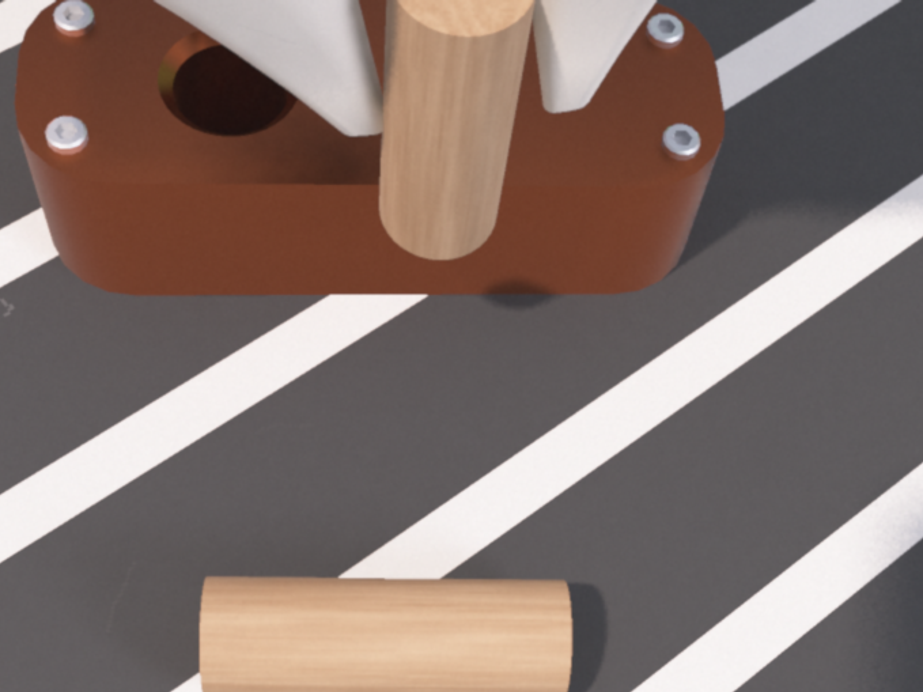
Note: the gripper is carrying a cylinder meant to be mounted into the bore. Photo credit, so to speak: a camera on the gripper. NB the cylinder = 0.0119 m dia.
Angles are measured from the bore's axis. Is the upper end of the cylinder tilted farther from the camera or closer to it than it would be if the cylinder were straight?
closer
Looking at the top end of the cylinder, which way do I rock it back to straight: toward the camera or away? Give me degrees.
Away from the camera, 5.4°
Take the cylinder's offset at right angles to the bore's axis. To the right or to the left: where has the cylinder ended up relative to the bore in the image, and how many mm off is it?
To the right, 21.1 mm
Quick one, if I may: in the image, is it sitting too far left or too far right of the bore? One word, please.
right
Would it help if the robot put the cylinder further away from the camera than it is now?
Yes
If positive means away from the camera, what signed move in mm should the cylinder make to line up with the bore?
+17.2 mm
